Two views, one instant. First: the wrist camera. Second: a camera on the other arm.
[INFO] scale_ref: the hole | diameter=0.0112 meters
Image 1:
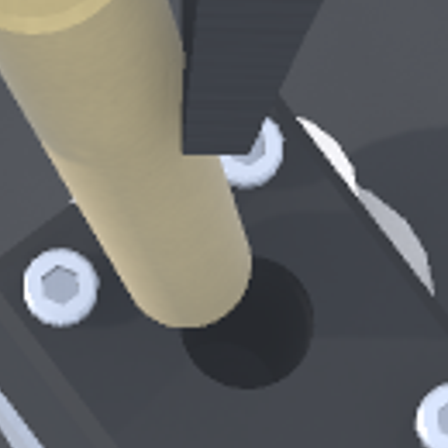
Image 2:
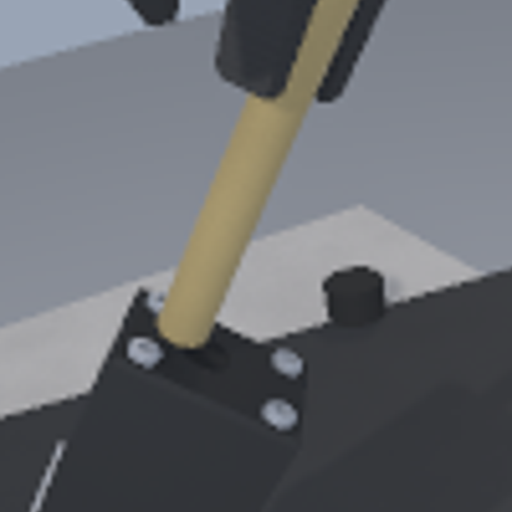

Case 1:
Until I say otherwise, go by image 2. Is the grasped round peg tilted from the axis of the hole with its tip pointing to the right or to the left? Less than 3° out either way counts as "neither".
Right
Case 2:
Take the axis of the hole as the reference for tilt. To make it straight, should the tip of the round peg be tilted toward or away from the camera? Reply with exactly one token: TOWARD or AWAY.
TOWARD
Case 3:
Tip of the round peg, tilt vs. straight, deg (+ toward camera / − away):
-6.8°
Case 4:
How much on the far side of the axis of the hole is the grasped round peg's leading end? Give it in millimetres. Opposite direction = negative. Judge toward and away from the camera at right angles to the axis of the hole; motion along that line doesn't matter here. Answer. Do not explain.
-2
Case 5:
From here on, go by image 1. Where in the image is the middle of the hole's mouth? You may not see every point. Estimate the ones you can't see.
(247, 322)
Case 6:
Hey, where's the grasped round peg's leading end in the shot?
(188, 266)
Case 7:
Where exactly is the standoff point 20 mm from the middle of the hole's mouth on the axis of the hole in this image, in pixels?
(264, 271)
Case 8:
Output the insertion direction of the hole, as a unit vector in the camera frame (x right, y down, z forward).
[-0.01, 0.05, 1.00]
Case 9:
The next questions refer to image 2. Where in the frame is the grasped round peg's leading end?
(181, 330)
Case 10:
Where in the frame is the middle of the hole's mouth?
(205, 352)
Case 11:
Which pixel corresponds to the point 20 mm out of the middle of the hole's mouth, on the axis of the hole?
(248, 272)
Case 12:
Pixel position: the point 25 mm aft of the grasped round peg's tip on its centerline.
(223, 229)
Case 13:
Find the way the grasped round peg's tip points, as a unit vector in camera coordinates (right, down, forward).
[-0.41, 0.77, 0.48]
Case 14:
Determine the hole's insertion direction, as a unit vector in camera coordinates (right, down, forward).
[-0.49, 0.79, 0.37]
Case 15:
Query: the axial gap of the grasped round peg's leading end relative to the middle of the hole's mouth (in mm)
3 mm
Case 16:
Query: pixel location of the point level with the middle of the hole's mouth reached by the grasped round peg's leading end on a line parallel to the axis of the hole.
(175, 342)
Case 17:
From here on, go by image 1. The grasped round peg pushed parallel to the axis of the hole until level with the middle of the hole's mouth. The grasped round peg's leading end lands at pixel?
(186, 273)
